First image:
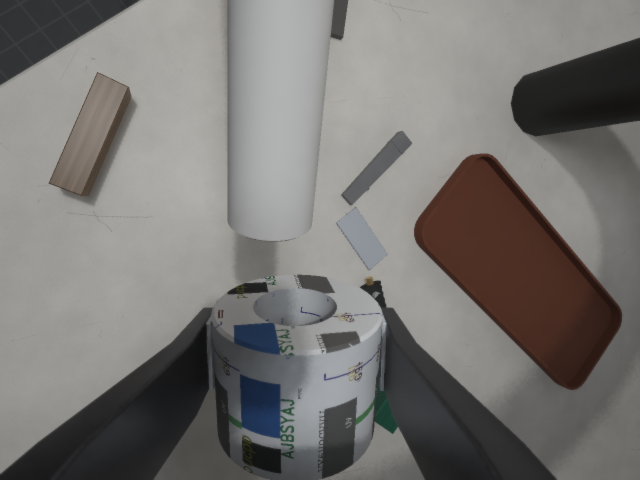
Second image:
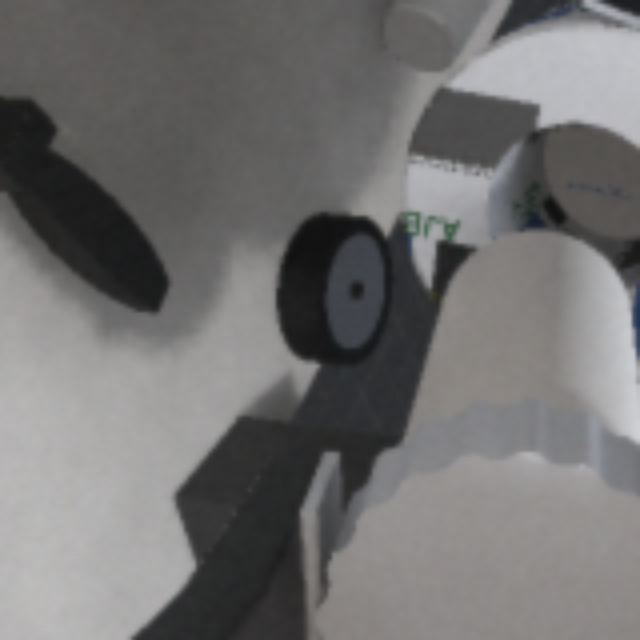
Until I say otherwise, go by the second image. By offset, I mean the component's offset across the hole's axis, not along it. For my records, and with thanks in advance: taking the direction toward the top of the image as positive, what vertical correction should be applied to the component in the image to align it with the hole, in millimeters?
+8 mm
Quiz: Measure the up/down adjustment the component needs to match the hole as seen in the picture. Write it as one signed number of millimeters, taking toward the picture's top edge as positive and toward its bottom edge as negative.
+8 mm
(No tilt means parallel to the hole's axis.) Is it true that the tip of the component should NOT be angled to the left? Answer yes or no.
yes
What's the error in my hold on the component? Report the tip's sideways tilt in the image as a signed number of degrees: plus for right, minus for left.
-11°
